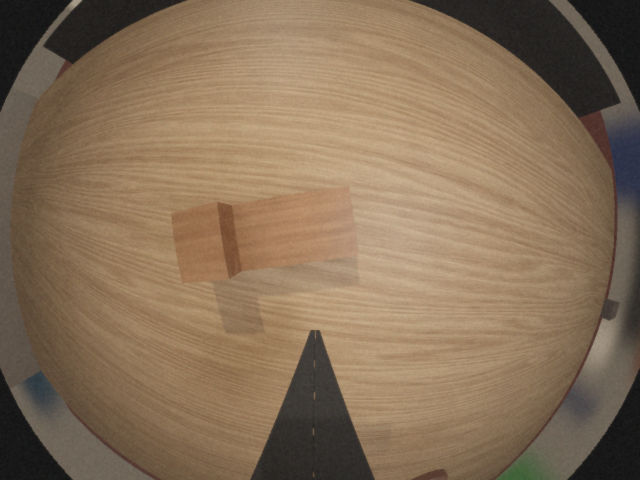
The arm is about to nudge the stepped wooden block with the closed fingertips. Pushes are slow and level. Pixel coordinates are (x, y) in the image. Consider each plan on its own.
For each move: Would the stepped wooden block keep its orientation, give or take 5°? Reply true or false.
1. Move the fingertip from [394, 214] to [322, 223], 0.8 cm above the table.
true
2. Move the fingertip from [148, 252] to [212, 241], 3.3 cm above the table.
true
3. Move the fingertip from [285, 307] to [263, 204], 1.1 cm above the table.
false
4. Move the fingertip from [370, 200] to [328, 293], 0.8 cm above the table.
false
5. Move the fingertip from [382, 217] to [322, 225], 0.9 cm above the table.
true
